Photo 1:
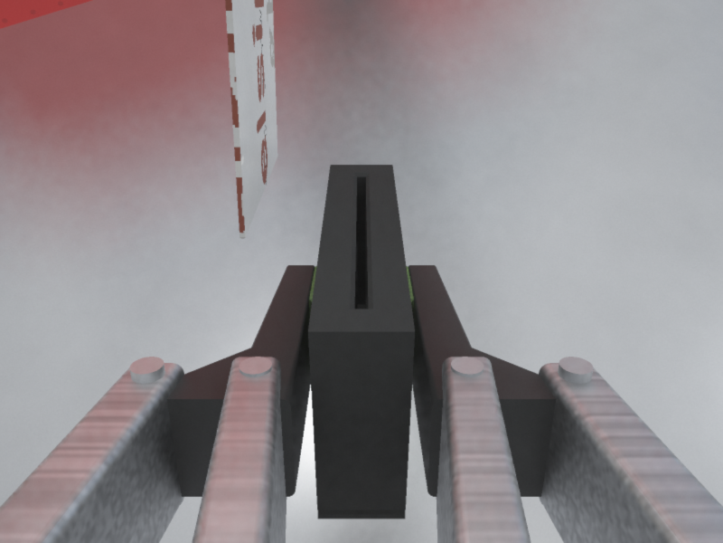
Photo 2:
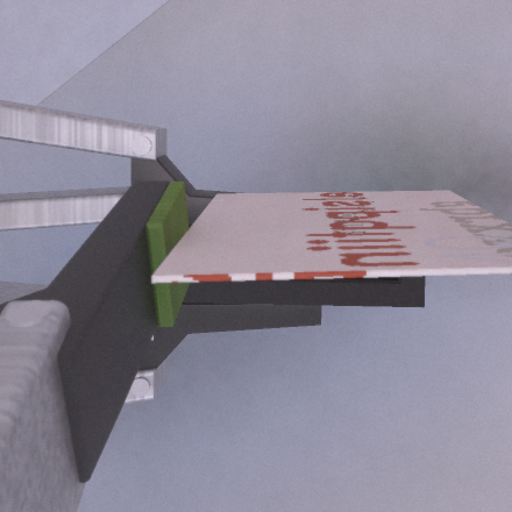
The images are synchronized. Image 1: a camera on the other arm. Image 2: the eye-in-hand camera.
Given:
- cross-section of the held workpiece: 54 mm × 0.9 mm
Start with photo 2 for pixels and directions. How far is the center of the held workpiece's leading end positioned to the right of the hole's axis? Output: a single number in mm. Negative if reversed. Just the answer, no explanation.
12.4
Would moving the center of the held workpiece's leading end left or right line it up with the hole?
left
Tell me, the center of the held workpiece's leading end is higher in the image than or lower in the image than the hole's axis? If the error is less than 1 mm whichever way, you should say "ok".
higher
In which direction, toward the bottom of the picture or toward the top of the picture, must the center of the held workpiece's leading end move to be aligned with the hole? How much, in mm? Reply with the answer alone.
down, 19.4 mm
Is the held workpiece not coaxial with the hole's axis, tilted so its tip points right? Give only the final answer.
no
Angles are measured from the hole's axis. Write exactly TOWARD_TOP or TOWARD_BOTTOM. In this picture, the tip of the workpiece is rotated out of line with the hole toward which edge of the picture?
TOWARD_TOP
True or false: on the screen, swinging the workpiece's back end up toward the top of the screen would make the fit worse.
False
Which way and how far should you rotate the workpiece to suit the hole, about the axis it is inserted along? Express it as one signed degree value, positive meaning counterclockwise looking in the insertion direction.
-2°
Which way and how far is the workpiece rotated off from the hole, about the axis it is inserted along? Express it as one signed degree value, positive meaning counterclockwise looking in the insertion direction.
+2°
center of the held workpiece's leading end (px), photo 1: [262, 189]
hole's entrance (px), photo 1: [361, 226]
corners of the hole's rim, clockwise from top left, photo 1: [357, 174], [365, 174], [368, 305], [354, 305]
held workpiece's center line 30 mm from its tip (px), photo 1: [255, 27]
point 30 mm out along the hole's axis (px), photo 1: [361, 55]
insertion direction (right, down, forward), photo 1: [0.00, 0.87, 0.49]
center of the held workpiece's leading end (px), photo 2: [334, 193]
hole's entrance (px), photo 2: [282, 274]
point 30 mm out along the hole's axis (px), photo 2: [268, 303]
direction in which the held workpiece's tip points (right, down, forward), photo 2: [-0.10, -0.09, 0.99]
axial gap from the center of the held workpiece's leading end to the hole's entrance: 2.4 mm
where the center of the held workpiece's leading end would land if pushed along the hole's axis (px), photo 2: [335, 192]
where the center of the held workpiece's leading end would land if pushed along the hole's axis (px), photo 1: [263, 201]
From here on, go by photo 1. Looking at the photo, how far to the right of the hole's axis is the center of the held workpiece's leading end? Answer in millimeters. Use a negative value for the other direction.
-18.5
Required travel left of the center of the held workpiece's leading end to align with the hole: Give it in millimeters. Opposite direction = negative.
-18.5
